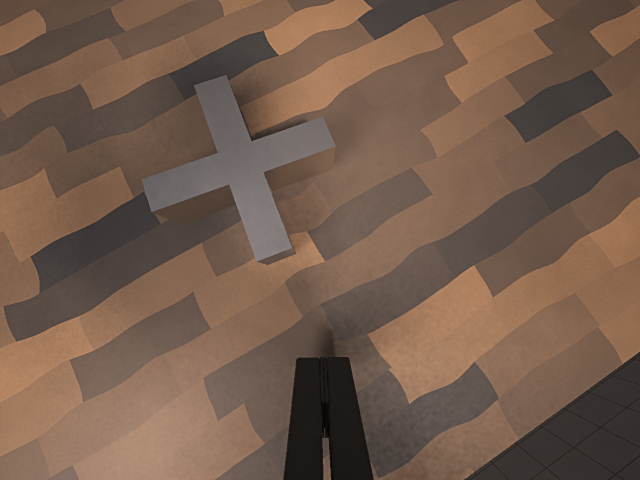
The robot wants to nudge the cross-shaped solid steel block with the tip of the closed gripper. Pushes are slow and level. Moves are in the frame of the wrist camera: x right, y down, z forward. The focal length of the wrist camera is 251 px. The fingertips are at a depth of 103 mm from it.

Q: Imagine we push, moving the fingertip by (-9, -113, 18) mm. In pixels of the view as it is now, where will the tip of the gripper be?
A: (303, 118)

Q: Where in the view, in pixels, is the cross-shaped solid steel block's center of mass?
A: (247, 173)

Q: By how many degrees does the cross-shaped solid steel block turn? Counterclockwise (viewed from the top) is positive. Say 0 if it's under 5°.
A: 57
